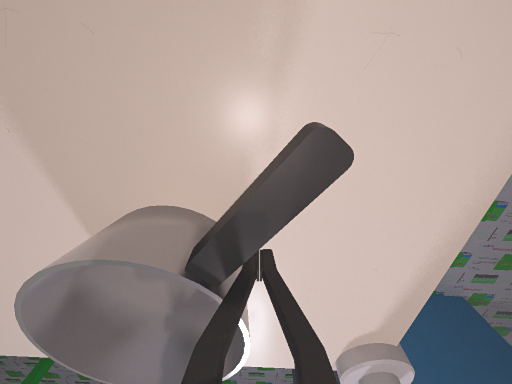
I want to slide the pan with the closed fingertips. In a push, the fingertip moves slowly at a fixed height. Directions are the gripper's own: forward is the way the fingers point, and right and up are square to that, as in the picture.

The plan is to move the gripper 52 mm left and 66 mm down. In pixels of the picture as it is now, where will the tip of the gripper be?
(197, 312)

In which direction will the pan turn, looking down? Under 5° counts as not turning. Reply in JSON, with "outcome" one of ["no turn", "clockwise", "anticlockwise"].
{"outcome": "clockwise"}

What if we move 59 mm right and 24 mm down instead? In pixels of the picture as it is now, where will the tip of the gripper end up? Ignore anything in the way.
(338, 279)

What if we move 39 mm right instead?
(315, 254)

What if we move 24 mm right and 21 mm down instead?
(291, 276)

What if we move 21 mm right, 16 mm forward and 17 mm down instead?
(285, 256)

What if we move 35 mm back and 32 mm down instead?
(259, 336)

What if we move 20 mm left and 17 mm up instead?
(229, 235)

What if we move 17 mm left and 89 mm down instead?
(240, 329)
